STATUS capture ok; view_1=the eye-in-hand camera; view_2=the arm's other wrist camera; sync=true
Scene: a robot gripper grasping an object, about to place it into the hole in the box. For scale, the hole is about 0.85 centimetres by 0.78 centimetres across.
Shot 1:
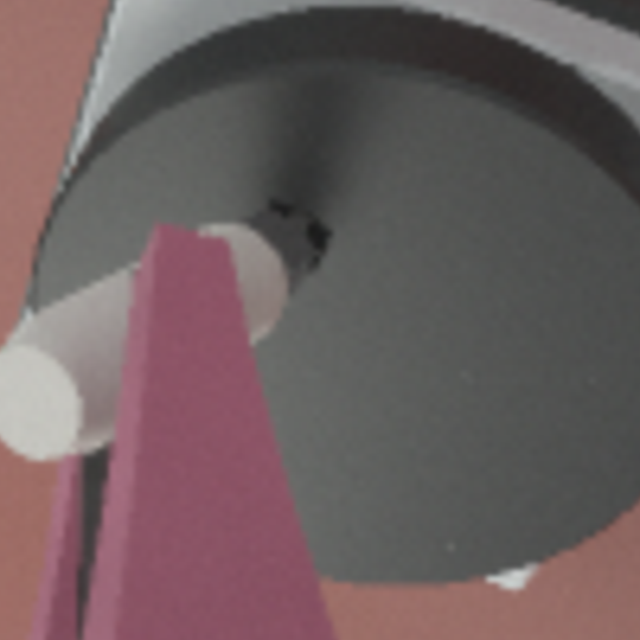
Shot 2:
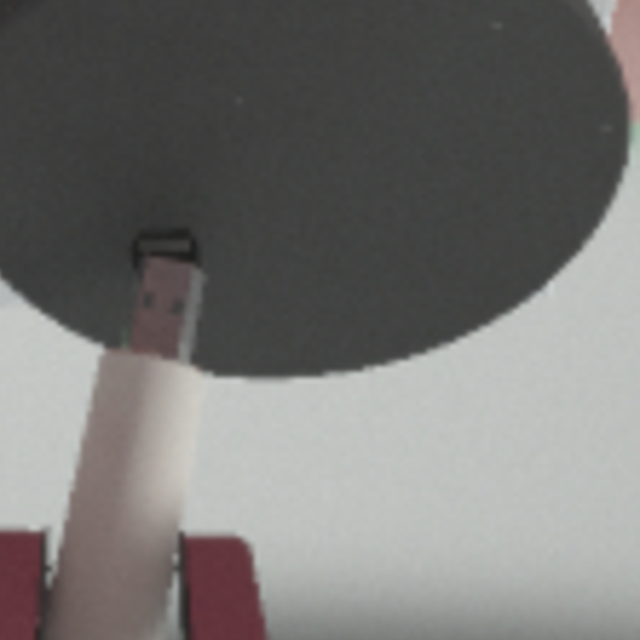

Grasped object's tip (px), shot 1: (280, 254)
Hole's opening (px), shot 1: (291, 240)
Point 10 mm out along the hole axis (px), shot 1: (275, 294)
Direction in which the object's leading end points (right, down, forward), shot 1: [0.49, -0.32, 0.81]
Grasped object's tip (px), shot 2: (171, 268)
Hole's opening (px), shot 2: (165, 251)
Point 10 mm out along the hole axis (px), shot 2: (168, 318)
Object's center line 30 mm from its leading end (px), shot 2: (122, 528)
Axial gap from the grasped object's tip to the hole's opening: 2.1 mm
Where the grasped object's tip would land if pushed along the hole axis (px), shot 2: (170, 254)
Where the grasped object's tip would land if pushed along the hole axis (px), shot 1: (283, 242)
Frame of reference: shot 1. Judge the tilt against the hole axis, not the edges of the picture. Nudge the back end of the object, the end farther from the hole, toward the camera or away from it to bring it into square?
Away from it
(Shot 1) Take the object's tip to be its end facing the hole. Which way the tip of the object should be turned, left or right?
It should be turned to the left.
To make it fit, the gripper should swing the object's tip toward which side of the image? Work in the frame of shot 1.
Left
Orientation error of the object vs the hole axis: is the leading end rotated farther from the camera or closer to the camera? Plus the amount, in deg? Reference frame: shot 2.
Closer, 20°
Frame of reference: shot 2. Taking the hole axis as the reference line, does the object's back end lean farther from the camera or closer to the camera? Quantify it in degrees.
Farther, 20°
